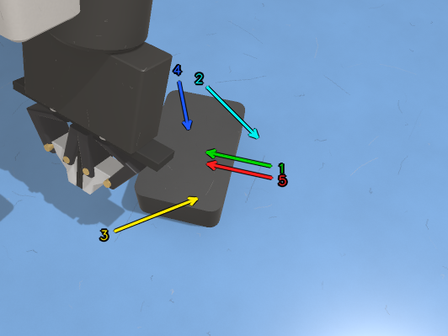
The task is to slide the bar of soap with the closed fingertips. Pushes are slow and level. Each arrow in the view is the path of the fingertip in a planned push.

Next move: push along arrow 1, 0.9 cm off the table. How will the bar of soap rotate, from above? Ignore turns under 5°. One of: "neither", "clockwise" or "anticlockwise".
anticlockwise
